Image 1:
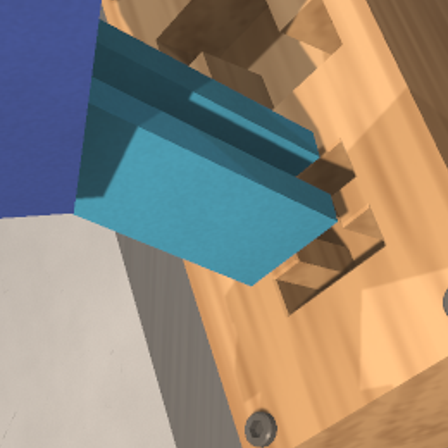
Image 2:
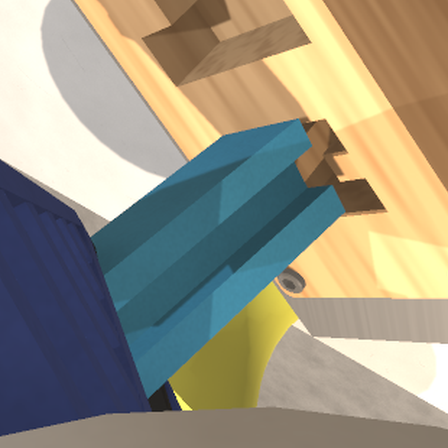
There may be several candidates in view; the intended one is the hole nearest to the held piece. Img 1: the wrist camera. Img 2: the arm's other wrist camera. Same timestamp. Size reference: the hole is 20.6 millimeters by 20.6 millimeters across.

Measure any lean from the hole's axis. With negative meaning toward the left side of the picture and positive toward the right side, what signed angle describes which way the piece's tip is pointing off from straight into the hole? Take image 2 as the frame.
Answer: +7.7°

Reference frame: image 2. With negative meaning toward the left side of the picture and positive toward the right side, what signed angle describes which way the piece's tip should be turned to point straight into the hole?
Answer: -7.7°

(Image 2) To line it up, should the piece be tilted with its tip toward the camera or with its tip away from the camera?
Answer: Tilt it 5.0° with its tip toward the camera.

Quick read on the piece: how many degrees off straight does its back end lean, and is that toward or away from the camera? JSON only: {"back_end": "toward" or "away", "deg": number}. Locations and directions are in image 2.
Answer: {"back_end": "toward", "deg": 5.0}

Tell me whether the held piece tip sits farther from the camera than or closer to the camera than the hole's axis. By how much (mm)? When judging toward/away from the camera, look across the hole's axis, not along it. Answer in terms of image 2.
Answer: Closer, 0.7 mm

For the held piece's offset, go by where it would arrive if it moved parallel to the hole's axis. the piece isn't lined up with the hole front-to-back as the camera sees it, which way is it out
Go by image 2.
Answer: forward, toward the camera
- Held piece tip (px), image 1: (281, 210)
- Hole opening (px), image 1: (312, 229)
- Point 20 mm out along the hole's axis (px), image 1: (226, 203)
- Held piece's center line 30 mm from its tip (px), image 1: (139, 143)
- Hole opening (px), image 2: (310, 173)
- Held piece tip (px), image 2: (281, 171)
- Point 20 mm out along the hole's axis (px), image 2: (254, 243)
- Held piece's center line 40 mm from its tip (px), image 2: (139, 292)
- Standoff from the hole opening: 4.2 mm
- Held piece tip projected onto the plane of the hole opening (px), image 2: (292, 157)
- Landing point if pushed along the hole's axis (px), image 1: (298, 215)

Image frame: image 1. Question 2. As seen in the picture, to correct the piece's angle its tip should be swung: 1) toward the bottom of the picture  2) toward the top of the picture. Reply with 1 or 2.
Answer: 2

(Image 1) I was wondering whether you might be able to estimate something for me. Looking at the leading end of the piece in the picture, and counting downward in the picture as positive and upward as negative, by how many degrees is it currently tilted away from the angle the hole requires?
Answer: +6.4°
